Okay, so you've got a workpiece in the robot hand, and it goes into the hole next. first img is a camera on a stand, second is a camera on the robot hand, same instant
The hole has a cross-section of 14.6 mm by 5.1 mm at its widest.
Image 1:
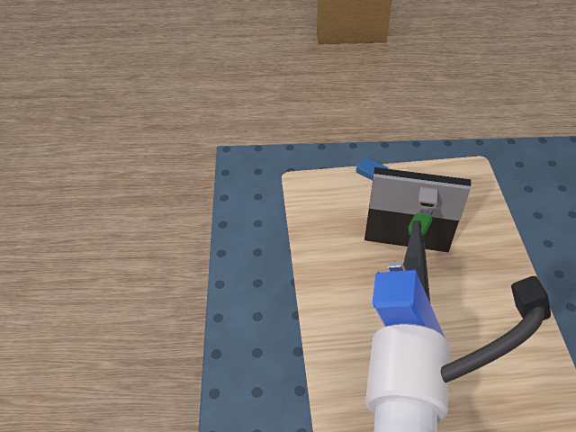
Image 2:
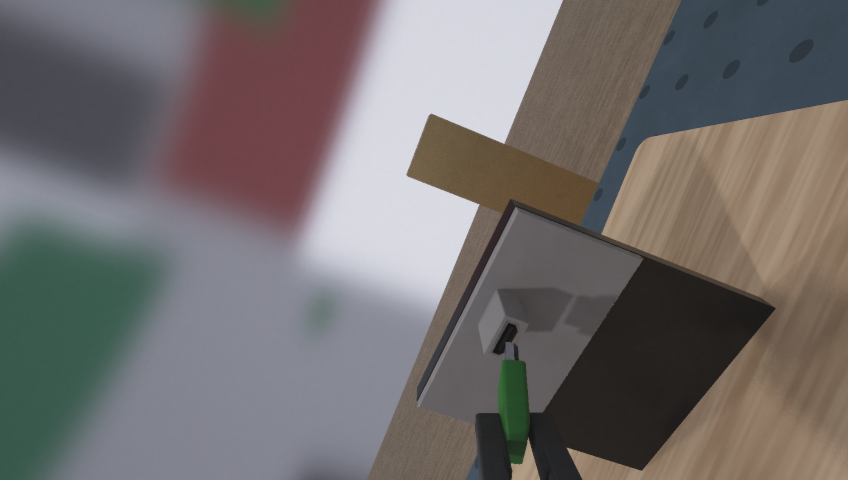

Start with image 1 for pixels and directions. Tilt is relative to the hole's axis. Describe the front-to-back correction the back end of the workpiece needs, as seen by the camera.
Leaning away from the camera

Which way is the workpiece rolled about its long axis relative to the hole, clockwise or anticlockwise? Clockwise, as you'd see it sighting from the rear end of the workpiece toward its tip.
anticlockwise

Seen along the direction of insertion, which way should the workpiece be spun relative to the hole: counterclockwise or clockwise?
It should be spun clockwise.

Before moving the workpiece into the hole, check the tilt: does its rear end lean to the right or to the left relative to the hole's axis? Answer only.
left

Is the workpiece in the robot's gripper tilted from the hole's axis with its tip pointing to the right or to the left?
right

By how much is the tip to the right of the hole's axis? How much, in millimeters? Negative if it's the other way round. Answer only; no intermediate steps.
0

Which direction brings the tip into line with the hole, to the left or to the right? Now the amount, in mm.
0 mm
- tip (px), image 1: (426, 210)
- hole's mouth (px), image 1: (427, 204)
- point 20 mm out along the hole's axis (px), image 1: (426, 218)
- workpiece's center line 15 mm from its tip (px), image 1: (422, 220)
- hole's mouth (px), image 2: (506, 339)
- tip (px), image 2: (510, 354)
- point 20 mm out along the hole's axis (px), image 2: (516, 375)
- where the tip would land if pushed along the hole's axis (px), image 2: (506, 339)
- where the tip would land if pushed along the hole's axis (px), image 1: (427, 204)

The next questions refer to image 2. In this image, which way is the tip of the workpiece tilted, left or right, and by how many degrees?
Right, 12 degrees
